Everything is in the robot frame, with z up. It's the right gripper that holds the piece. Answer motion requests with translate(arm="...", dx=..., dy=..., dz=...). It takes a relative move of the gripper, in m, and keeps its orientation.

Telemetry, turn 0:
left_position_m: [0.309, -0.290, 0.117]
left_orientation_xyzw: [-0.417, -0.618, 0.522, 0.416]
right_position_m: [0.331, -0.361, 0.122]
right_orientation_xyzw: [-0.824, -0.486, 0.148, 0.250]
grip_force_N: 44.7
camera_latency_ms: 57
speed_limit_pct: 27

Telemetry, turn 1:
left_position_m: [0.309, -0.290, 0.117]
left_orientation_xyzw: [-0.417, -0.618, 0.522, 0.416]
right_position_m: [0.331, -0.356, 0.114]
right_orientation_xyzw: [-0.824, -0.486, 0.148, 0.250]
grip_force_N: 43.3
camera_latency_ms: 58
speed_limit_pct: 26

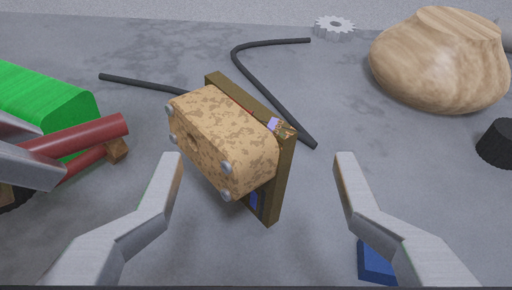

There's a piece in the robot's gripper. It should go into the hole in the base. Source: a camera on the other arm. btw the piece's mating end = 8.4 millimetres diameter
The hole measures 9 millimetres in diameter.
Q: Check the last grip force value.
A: 43.3 N

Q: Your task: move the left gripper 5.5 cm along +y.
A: translate(arm="left", dx=0.000, dy=0.055, dz=0.000)

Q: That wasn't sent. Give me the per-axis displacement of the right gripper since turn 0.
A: [0.000, 0.005, -0.008]
